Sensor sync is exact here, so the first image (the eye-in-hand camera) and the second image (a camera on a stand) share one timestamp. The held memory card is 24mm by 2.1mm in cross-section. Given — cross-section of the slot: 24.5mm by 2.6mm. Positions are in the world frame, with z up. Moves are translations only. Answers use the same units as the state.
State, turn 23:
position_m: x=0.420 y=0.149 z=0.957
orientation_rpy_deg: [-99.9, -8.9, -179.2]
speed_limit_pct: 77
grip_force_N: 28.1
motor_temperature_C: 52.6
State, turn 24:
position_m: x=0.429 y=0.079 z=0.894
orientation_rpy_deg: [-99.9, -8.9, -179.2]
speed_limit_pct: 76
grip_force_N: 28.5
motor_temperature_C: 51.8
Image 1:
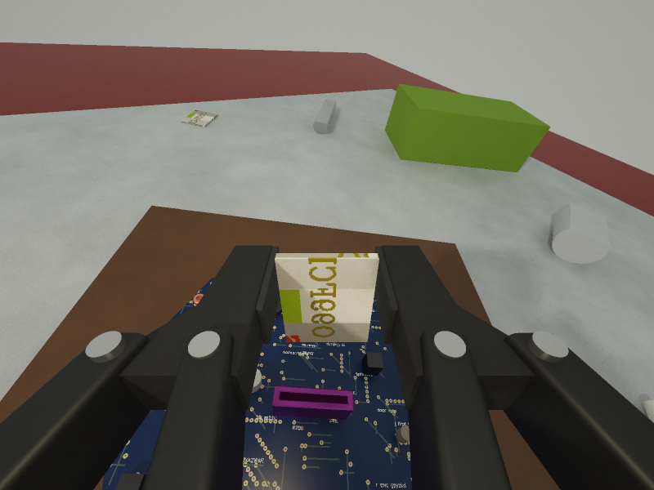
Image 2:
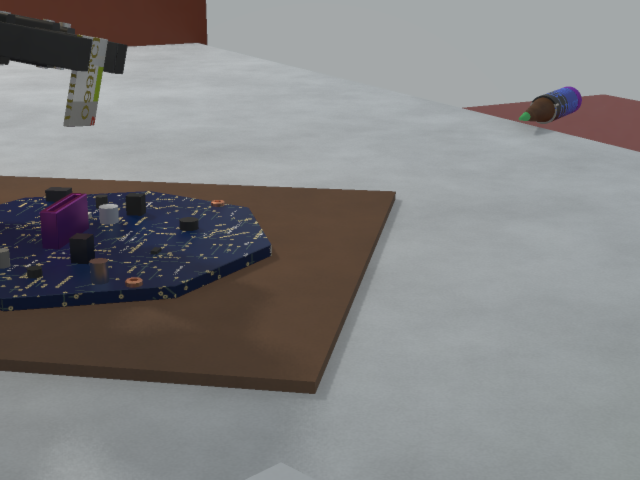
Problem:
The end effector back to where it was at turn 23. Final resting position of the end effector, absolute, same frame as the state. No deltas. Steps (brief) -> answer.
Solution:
Now at x=0.429 y=0.079 z=0.894
Move by x=-0.009 y=0.070 z=0.063
x: 0.429 - 0.009 = 0.420
y: 0.079 + 0.070 = 0.149
z: 0.894 + 0.063 = 0.957
So: x=0.420 y=0.149 z=0.957
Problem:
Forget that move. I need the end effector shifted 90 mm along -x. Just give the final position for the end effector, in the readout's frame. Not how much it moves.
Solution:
x=0.339 y=0.079 z=0.894
